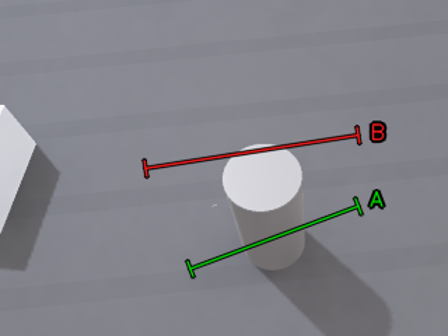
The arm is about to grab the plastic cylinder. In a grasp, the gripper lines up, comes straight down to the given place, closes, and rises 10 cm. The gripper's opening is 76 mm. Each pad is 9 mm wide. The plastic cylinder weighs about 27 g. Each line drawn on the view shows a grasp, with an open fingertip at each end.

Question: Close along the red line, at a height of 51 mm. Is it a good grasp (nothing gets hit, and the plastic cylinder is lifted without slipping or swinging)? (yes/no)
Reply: no
